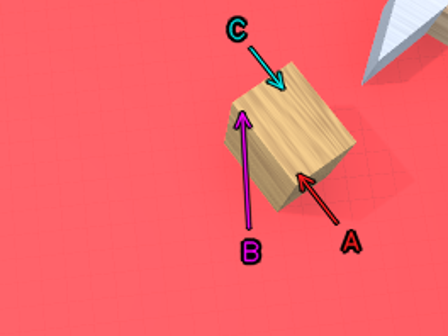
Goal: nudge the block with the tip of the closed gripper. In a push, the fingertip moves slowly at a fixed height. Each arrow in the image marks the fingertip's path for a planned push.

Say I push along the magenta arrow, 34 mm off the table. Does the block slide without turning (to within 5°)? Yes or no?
No
